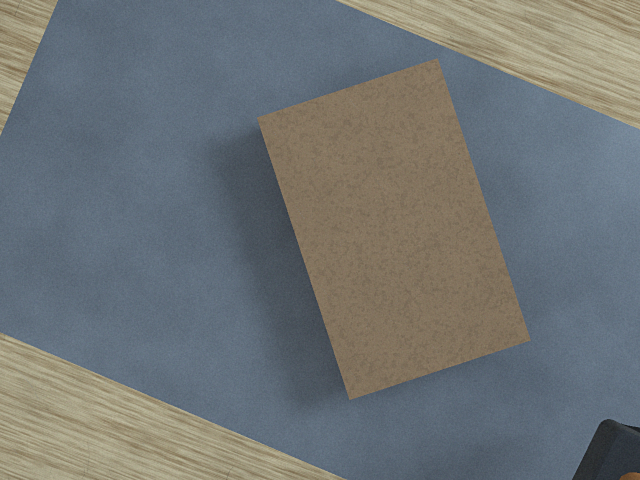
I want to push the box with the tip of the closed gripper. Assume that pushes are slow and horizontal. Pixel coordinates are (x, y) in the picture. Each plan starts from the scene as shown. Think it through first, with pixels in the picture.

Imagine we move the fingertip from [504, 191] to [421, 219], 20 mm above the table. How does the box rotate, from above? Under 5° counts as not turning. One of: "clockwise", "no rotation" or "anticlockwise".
Center of mass: [390, 229]
The line of the push goes through the center of mass.
That leaves almost no lever to turn it.
Answer: no rotation

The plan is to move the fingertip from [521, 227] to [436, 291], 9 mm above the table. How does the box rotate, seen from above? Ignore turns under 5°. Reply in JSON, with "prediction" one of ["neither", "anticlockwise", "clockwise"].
Center of mass: [390, 229]
Looking along the push, its line passes 54 mm left of the center of mass.
Pushing on the left turns it clockwise.
Answer: {"prediction": "clockwise"}
